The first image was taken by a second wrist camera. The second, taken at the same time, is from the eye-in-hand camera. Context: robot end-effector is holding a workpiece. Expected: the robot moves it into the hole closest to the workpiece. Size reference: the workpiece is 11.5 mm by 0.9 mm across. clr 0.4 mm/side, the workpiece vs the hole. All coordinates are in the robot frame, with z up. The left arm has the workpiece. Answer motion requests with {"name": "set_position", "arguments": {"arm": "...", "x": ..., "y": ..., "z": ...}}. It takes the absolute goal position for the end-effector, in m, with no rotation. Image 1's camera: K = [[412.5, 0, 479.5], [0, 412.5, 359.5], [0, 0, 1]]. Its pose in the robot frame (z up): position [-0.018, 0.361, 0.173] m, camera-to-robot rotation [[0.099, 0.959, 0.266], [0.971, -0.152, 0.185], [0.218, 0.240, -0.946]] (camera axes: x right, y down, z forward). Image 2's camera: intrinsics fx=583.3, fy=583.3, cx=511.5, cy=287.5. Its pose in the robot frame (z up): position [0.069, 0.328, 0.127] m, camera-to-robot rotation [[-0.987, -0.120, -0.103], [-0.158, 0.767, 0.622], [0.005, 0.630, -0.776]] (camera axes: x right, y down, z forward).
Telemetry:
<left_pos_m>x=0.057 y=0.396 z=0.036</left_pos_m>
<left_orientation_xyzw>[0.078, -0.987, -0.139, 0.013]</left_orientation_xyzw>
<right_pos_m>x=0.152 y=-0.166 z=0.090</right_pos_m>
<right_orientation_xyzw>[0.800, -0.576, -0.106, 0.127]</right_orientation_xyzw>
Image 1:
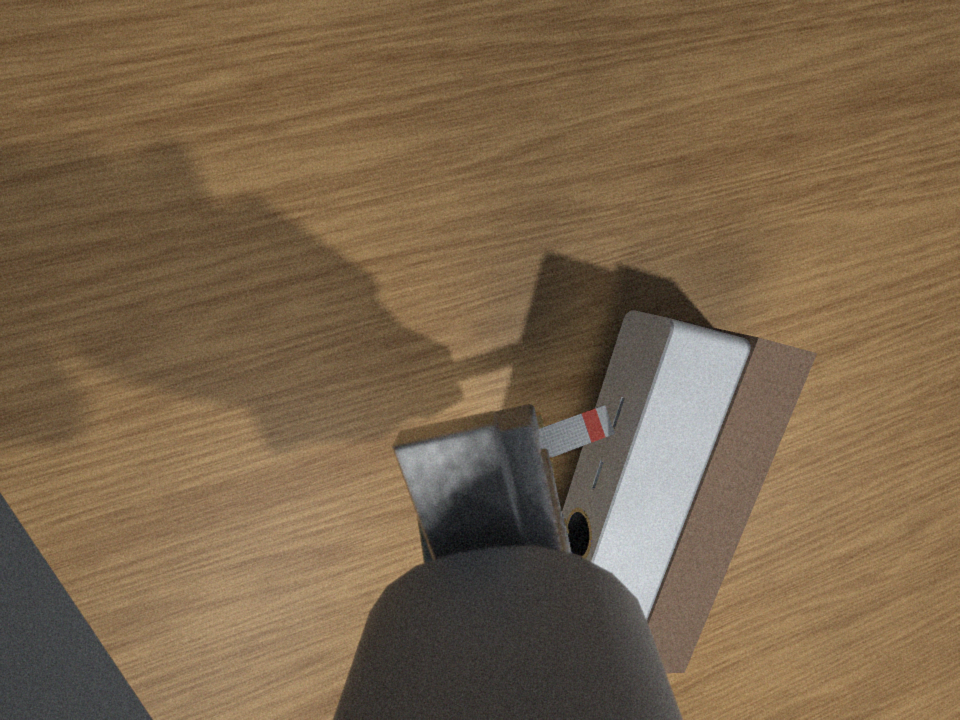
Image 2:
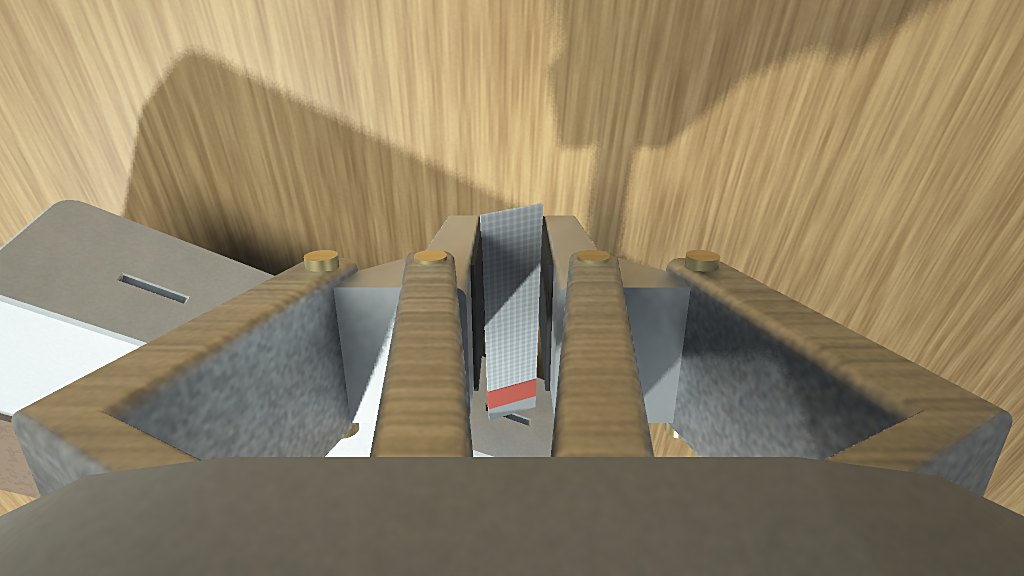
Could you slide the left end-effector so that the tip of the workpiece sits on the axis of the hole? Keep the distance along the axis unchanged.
{"name": "set_position", "arguments": {"arm": "left", "x": 0.055, "y": 0.397, "z": 0.032}}
